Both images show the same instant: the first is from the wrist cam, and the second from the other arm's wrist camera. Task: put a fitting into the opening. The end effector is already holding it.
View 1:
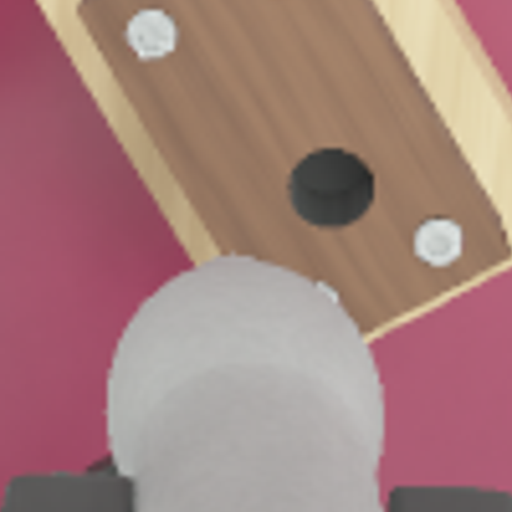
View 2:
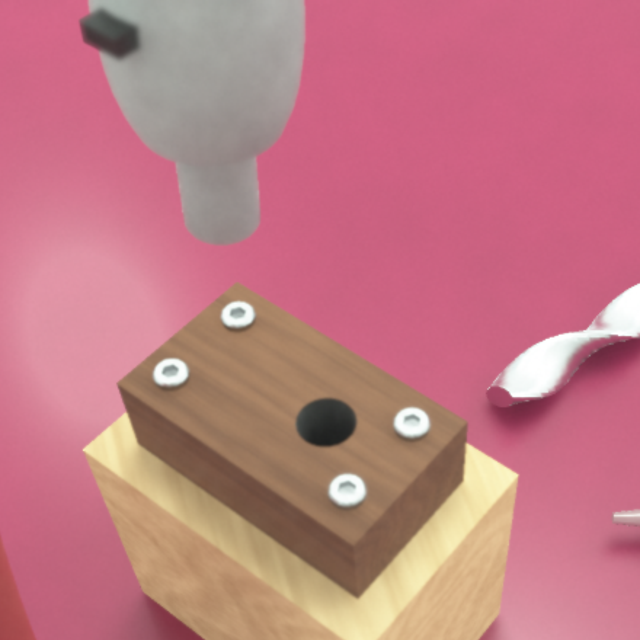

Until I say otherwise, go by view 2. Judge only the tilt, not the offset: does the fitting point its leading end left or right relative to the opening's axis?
Left
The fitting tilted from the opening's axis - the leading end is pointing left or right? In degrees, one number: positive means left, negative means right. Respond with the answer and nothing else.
3
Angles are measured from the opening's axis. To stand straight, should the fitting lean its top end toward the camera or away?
toward
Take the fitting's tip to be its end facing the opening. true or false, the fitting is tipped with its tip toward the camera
true
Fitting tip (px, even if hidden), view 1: [232, 299]
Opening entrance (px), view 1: [331, 188]
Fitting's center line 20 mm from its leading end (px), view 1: [241, 384]
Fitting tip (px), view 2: [222, 220]
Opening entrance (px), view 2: [326, 422]
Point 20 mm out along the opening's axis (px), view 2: [315, 325]
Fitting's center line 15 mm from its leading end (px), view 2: [209, 102]
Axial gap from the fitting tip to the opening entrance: 39 mm
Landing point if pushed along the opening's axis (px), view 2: [262, 432]
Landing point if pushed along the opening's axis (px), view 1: [243, 171]
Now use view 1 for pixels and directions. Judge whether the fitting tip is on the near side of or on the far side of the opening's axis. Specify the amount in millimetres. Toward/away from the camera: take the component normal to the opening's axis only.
2 mm to the near side
